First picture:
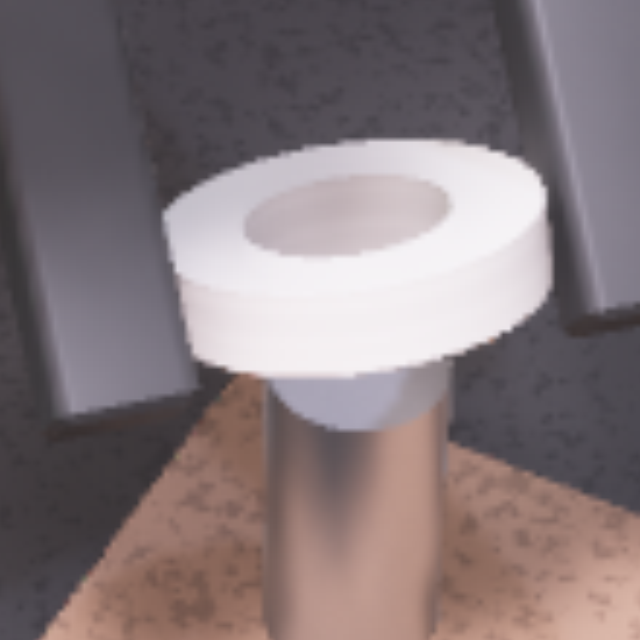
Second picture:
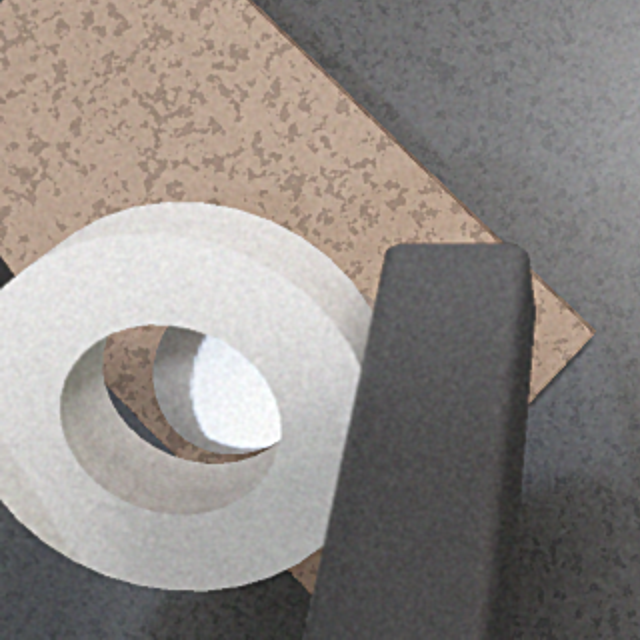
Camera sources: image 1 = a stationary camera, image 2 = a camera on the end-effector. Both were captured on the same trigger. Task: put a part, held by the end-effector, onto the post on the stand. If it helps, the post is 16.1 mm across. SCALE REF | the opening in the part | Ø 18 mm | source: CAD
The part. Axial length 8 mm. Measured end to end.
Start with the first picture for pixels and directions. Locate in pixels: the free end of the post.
[359, 363]

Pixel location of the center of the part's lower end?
[357, 297]

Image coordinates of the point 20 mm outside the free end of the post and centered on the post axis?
[365, 197]

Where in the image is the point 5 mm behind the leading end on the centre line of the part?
[350, 243]

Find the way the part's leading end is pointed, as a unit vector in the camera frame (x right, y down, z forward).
[0.14, 0.87, 0.48]

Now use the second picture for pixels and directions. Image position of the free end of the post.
[235, 370]

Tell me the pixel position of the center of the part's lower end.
[204, 377]

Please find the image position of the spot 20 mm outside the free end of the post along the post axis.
[137, 392]

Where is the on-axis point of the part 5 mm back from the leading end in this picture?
[182, 406]

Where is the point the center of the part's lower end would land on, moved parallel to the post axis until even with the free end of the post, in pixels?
[239, 369]

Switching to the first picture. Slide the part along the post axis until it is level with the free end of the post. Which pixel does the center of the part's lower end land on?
[355, 365]

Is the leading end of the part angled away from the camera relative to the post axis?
no

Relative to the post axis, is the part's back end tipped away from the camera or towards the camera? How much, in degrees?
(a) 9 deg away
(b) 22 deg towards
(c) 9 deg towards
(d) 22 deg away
d

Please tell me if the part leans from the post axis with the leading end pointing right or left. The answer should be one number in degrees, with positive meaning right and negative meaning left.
8

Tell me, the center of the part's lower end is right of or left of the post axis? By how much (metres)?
0.0004 m left

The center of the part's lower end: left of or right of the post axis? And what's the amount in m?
0.0004 m left

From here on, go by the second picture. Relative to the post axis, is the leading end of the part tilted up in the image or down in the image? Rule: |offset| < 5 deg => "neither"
up
